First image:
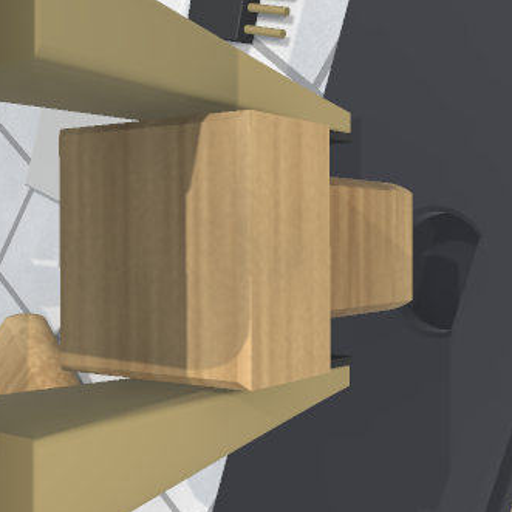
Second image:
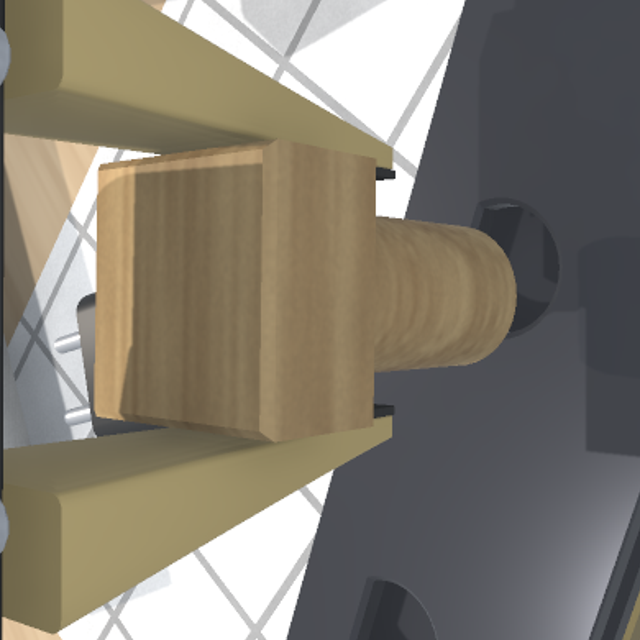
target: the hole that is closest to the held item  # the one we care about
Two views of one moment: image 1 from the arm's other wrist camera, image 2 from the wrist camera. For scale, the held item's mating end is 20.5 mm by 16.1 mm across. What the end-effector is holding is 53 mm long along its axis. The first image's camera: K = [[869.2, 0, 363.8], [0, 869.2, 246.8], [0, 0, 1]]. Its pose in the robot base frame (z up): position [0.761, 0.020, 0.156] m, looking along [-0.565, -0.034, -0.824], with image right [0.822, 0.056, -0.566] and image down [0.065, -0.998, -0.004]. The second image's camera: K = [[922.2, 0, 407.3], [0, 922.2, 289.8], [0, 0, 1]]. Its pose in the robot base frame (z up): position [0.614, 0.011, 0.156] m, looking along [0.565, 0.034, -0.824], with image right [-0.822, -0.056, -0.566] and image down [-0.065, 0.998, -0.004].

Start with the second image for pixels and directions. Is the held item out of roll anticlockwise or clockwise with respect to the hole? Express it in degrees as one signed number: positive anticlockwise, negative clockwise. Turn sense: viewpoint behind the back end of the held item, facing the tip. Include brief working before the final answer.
Across its tip, its midline runs from [460, 356] to [461, 235]
Matched to the hole, that would run from [444, 352] to [478, 237]
So it's rolled about 19° anticlockwise
Answer: +19
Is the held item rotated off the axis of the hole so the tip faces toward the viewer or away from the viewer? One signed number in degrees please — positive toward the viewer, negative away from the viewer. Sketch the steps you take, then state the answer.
If it were straight, the held item would be seen about 31° from end-on
It's seen about 34° from end-on
Its back end leans 34 - 31 = 3° away from the viewer, so its tip points toward the viewer
Answer: +3
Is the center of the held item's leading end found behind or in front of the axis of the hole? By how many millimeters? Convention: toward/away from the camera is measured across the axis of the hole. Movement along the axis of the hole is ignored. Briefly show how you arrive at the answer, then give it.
The second image: tip at [461, 295], hole at [497, 268]
The first image: tip at [383, 246], hole at [433, 271]
Let g be the gap along the axis, d the offset away from the second image's camera, and s the offset downward in the second image
s ≈ 4.3 mm
In the second image it looks 5.1 mm out along the axis: 0.48 g + 0.87 d - 0.03 s = 5.1
In the first image it looks 7.8 mm out along the axis: 0.5 g - 0.86 d - 0.07 s = 7.8
Solving: g = 13.6 mm, d = -1.5 mm
Answer: 1.5 mm in front
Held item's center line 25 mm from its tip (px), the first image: [291, 247]
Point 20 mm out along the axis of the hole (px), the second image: [429, 265]
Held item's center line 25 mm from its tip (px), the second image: [349, 293]
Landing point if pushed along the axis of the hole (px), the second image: [505, 295]
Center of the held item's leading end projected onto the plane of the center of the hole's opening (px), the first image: [426, 246]
